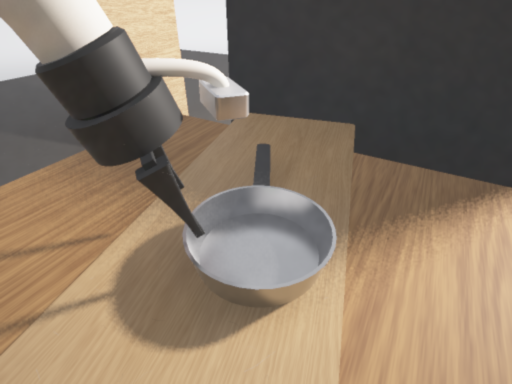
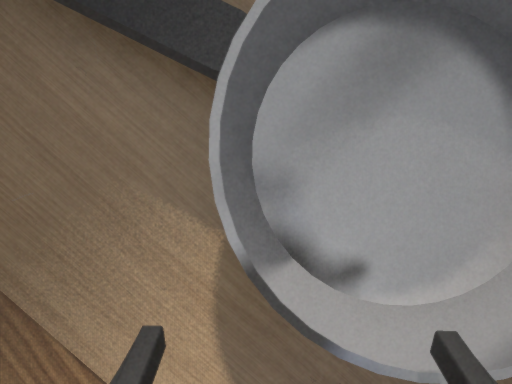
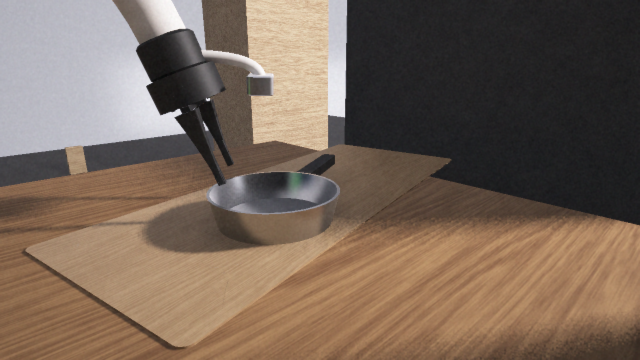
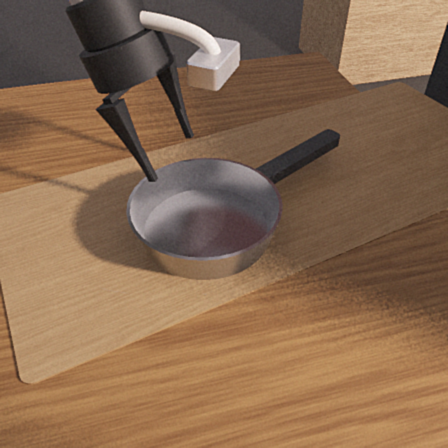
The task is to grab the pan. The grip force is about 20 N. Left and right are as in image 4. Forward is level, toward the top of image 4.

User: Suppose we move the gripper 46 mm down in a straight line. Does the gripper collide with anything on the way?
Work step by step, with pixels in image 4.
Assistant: Path of the gripper's tip: (172, 157) to (176, 189)
Height above the table: 46 mm to -1 mm
After 28 mm, a finger hits the pan at (143, 182).
Answer: Yes
